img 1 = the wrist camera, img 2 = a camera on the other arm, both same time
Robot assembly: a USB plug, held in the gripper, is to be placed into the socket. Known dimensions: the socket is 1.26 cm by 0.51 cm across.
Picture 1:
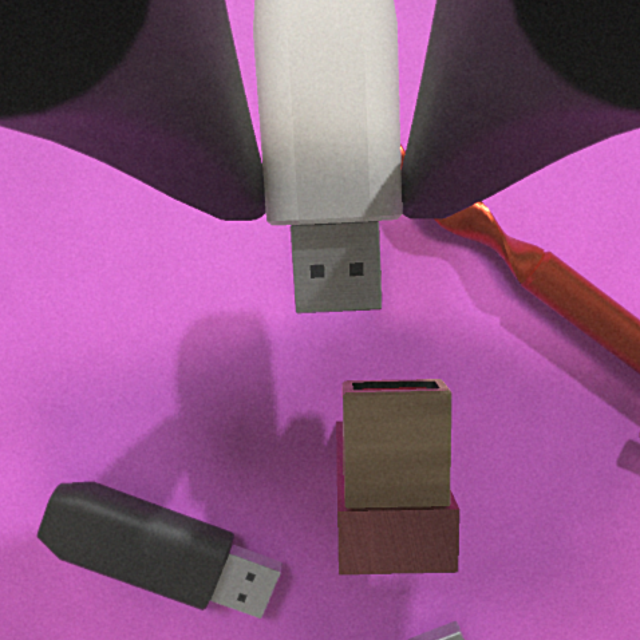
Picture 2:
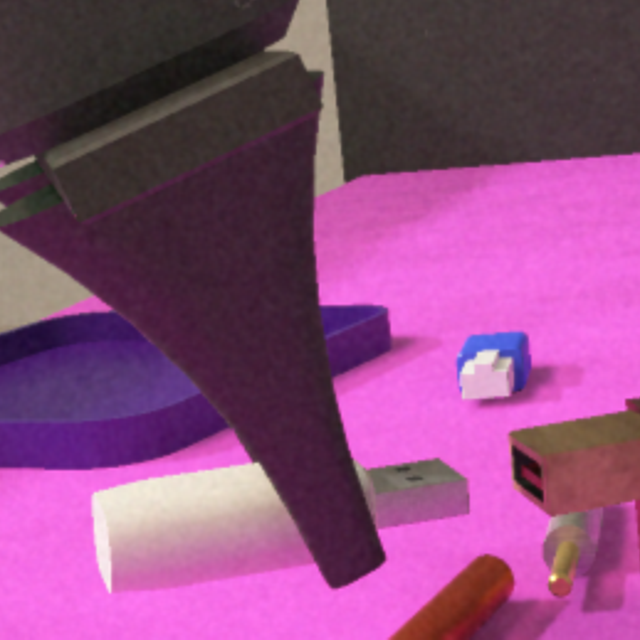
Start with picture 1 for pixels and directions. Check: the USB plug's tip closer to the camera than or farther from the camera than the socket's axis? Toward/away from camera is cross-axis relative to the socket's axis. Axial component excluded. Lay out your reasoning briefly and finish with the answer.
Picture 1: tip at (338, 309), socket at (395, 385)
Picture 2: tip at (454, 485), socket at (527, 473)
Let g be the gap along the axis, d the offset away from picture 1's camera, and s the offset to the right in picture 1
s ≈ -8.0 mm
In picture 1 it looks 10.6 mm out along the axis: 0.97 g + 0.24 d + 0.01 s = 10.6
In picture 2 it looks -0.1 mm across the axis (down is positive): 0.95 d - 0.32 s = -0.1
Solving: g = 11.7 mm, d = -2.8 mm
Answer: closer

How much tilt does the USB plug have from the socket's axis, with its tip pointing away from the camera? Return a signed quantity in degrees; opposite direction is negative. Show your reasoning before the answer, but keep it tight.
Tip at (338, 309)
30 mm back along its center line: (327, 81)
If it were straight, that would be at (334, 82)
The difference has a component of 1.8 px closer to the camera
At about 1.92 px/mm, that's 1.8 / 1.92 = 0.9 mm
Its tail end leans asin(0.9 / 30) = 2° that way, so its tip points farther from the camera
Answer: 2

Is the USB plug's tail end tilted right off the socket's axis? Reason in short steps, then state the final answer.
Tip at (338, 309)
30 mm back along its center line: (327, 81)
If it were straight, that would be at (334, 82)
The difference has a component of 6.7 px left
At about 7.64 px/mm, that's 6.7 / 7.64 = 0.9 mm
Its tail end leans asin(0.9 / 30) = 2° that way, so its tip points right
Answer: no
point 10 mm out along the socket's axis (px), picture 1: (395, 318)
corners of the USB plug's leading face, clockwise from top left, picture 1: (297, 309), (380, 305), (382, 309), (295, 314)
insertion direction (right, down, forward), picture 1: [0.02, 0.98, 0.19]
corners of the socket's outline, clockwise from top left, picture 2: (510, 443), (540, 464), (544, 504), (514, 481)
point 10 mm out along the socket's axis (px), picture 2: (452, 486)
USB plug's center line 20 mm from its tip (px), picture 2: (294, 511)
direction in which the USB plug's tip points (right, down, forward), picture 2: [0.94, -0.07, 0.35]
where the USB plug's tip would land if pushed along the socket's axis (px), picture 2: (545, 468)
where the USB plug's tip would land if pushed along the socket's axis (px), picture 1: (340, 390)
